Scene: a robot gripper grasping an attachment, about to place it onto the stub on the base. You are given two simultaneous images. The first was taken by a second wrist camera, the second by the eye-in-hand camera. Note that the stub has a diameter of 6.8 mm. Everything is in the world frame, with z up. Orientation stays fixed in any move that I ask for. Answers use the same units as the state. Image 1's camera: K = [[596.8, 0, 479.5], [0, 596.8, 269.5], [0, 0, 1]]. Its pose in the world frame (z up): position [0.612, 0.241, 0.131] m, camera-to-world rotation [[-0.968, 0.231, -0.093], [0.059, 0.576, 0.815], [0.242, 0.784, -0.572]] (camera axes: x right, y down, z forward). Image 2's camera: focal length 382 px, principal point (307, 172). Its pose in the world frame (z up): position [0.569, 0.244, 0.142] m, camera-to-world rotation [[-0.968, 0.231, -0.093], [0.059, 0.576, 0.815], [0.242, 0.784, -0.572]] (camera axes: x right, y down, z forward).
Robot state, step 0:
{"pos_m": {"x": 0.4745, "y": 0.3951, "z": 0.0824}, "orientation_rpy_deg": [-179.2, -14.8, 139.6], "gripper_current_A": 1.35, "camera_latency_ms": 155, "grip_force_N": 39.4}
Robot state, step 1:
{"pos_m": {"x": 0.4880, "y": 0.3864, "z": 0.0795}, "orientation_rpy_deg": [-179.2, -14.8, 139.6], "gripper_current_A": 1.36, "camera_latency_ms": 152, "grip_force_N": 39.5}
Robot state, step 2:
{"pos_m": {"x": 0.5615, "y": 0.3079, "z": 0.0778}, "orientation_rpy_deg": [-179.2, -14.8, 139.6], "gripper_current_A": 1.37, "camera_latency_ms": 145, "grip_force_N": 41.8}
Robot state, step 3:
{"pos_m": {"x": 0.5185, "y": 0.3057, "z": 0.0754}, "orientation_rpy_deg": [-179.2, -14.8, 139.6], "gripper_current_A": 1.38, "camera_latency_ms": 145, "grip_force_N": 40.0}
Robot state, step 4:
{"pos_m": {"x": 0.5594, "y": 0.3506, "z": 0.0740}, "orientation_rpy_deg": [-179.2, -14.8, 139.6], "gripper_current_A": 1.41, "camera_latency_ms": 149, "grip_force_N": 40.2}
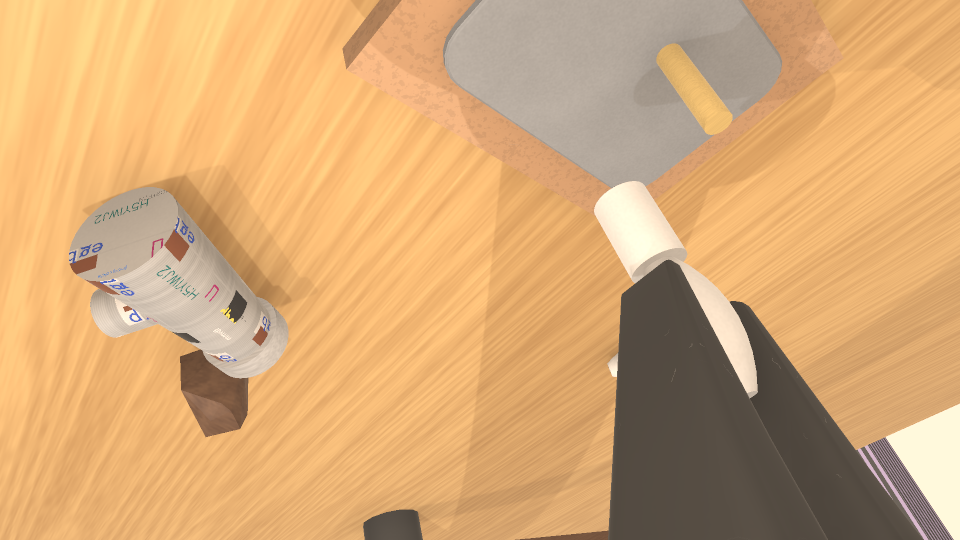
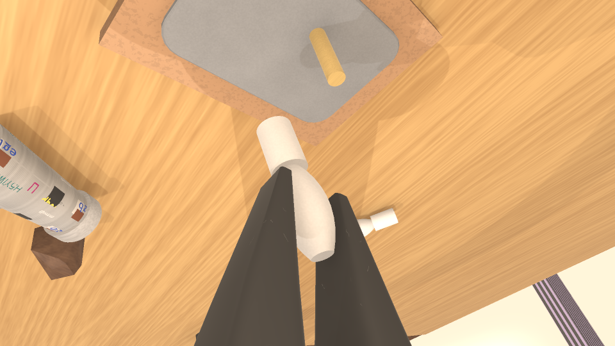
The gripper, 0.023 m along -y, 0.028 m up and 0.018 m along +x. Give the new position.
{"x": 0.5774, "y": 0.3276, "z": 0.1020}
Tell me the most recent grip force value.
40.2 N
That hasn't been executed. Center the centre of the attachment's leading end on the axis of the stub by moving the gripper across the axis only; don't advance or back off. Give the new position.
{"x": 0.5333, "y": 0.3413, "z": 0.0740}
